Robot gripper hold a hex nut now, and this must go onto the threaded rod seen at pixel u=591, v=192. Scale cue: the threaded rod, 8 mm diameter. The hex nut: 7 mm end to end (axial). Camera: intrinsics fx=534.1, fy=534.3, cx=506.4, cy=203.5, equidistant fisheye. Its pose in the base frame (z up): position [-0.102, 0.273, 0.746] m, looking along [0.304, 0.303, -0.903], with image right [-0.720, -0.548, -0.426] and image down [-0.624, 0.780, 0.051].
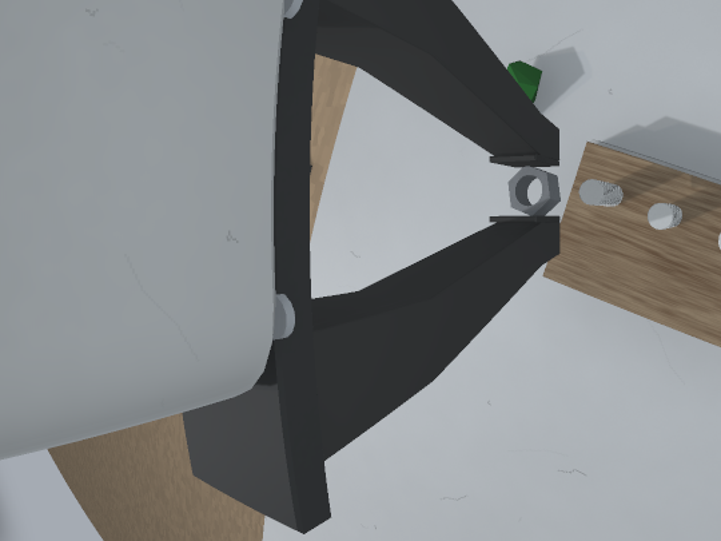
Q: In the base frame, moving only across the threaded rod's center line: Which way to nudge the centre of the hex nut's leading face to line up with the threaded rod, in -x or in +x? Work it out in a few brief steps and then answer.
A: Move down in the image ≈ -1.9 mm, along [-0.53, 0.85, 0.07]
Move away from the camera ≈ -12.7 mm, along [0.85, 0.53, 0.01]
x: -1.9 × -0.53 + -12.7 × 0.85 = -9.8 mm
So: -x

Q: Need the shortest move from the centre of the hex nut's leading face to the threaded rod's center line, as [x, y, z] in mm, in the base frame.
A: [-9.8, -8.3, -0.3]

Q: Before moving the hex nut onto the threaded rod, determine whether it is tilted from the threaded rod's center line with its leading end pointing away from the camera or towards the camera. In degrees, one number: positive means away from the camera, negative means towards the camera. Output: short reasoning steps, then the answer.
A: If it were straight, the hex nut would be seen about 20° from end-on
It's seen about 30° from end-on
Its tail end leans 30 - 20 = 10° away from the camera, so its leading end points towards the camera
So: -10

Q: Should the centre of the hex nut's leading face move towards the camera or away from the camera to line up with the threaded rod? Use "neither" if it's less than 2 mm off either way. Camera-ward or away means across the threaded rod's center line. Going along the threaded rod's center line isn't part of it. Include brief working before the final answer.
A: Leading end at (540, 192), threaded rod at (591, 192)
Gap along the axis ≈ 9.1 mm
Pushed straight on, it lands at (550, 193)
Its miss has a component of 39.9 px away from the camera
Scale that way ≈ 3.14 px/mm
Offset = 39.9 / 3.14 = 12.7 mm
So: towards

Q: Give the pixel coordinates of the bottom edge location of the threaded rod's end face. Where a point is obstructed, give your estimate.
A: (589, 204)

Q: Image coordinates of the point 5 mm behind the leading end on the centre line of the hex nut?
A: (531, 190)

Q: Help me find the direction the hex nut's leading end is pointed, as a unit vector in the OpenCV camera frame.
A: [0.54, 0.08, 0.84]

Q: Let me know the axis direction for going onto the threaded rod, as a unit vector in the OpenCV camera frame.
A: [0.41, 0.02, 0.91]

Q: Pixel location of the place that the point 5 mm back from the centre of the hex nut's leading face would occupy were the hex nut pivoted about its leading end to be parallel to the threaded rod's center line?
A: (534, 192)

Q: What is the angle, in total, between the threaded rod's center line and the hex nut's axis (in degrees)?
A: 10°
